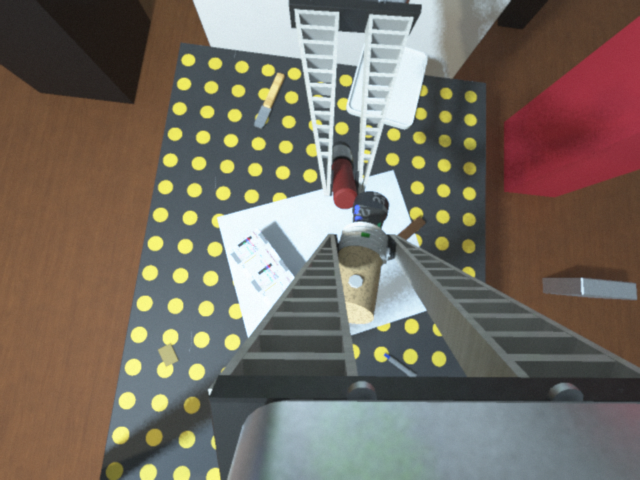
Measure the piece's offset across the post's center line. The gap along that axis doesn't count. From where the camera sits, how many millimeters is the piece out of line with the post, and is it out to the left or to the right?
16 mm, to the right

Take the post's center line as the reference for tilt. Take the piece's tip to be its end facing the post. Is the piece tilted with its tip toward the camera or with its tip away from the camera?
It's tilted 11° with its tip toward the camera.

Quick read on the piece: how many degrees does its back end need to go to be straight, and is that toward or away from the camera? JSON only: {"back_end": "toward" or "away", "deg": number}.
{"back_end": "toward", "deg": 11}

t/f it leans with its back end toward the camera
false

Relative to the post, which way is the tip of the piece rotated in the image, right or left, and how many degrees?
Right, 18 degrees

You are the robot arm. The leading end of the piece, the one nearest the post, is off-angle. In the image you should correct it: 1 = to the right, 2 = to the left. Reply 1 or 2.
2

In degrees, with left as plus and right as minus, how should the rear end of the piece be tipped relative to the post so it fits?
-18°
